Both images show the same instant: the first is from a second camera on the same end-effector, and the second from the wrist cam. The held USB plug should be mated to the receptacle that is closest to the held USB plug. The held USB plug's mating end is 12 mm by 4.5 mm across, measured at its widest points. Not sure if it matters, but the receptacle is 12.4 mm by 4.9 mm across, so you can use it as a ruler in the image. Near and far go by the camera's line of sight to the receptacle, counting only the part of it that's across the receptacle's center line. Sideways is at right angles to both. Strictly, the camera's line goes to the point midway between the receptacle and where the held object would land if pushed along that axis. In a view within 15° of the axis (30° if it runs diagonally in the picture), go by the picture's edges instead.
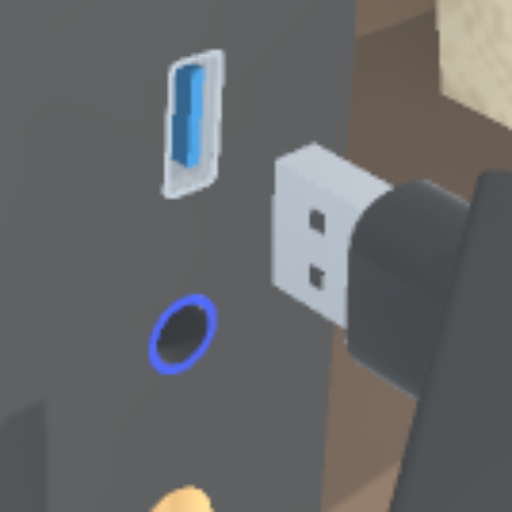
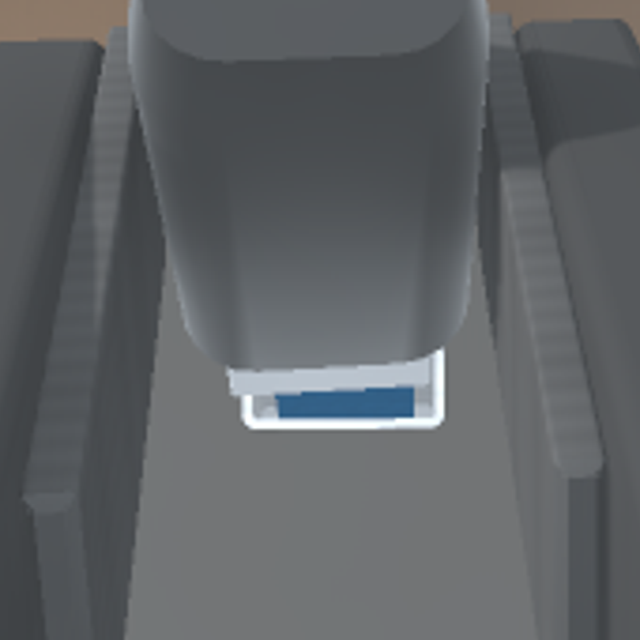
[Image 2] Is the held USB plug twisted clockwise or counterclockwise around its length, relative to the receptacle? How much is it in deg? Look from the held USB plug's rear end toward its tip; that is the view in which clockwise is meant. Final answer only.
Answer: counterclockwise, 3°
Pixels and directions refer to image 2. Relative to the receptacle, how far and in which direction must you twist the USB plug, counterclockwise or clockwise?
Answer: Twist it 3° clockwise.
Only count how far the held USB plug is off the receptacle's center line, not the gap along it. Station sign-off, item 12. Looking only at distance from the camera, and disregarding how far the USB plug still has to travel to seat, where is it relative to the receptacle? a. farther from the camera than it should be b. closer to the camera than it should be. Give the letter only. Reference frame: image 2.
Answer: b
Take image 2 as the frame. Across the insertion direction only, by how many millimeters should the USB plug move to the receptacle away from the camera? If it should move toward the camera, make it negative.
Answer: +4.3 mm
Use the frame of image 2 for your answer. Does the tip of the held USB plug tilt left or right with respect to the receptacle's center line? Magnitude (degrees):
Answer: 0°
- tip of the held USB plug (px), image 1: (292, 213)
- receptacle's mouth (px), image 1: (193, 124)
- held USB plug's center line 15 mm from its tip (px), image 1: (415, 285)
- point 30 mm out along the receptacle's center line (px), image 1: (424, 257)
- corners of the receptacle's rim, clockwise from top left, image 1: (174, 68), (218, 54), (211, 178), (168, 193)
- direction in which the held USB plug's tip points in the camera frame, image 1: [-0.74, -0.27, 0.61]
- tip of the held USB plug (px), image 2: (330, 356)
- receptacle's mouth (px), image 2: (344, 385)
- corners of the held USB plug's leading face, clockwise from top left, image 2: (230, 327), (427, 316), (431, 385), (231, 397)
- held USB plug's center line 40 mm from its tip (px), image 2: (312, 74)
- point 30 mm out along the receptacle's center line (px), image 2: (336, 220)
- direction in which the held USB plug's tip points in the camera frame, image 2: [-0.13, 0.42, 0.90]
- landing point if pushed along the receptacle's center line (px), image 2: (336, 446)
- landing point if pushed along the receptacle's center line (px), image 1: (154, 132)
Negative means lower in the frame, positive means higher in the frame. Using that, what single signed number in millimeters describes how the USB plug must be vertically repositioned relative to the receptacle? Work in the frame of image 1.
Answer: +2.3 mm
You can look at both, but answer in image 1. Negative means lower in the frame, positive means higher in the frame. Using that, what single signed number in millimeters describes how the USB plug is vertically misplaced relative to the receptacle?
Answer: -2.3 mm
